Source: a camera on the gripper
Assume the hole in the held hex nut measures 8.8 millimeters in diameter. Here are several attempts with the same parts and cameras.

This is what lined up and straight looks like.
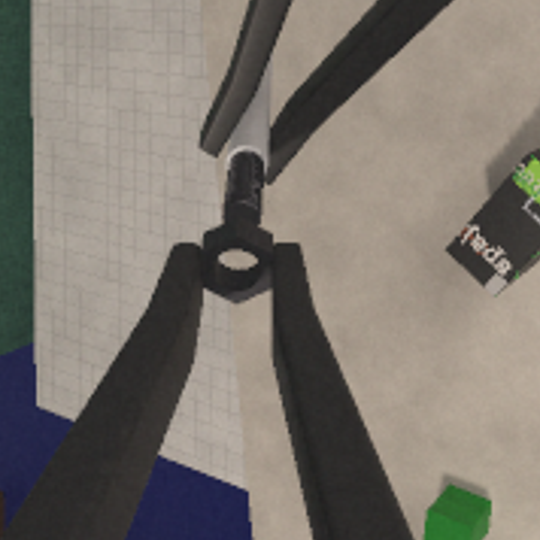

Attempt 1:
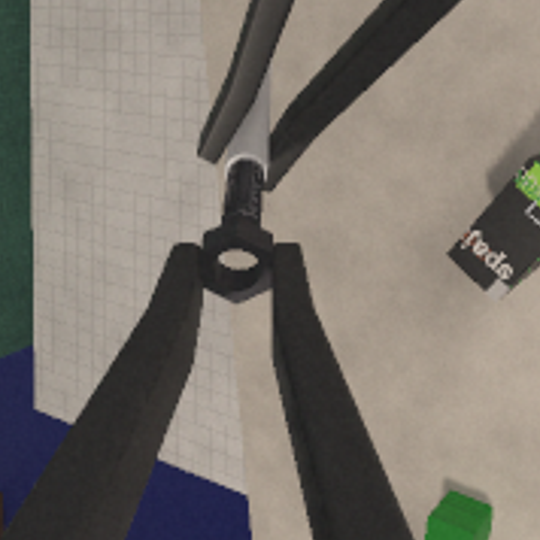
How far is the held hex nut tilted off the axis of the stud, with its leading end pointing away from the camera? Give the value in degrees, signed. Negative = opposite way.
0
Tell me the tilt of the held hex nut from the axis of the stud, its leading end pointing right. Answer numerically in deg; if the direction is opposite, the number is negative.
0
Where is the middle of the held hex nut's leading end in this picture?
x=238, y=249
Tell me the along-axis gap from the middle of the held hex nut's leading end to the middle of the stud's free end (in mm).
7.1 mm

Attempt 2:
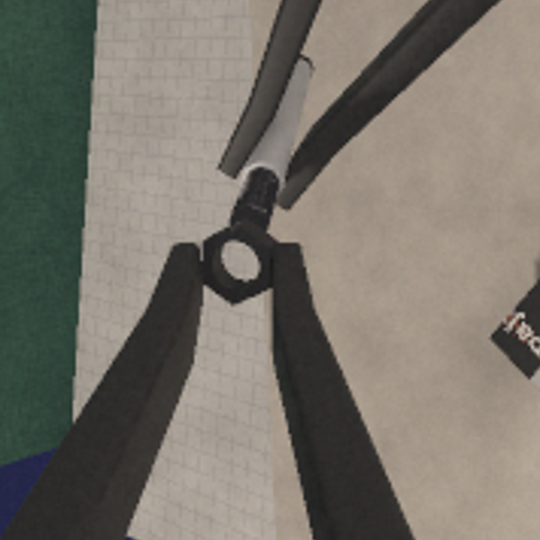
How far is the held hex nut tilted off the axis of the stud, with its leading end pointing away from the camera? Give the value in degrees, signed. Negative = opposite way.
10
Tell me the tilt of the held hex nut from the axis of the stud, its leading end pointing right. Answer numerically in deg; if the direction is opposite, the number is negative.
10
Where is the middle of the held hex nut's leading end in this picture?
x=244, y=256
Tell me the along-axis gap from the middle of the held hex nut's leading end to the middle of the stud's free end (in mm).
7.3 mm

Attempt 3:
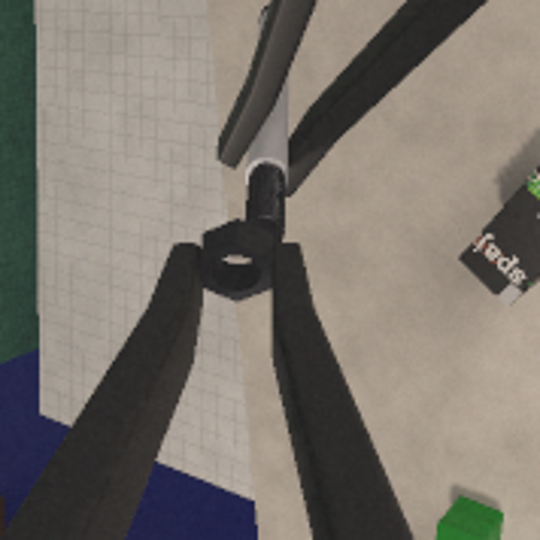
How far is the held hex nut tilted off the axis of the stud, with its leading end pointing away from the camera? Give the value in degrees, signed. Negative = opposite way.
-11
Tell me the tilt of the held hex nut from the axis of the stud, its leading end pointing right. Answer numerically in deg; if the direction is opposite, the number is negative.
-1
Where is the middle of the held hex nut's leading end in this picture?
x=238, y=246
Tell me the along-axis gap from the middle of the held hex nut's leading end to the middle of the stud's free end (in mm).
5.0 mm
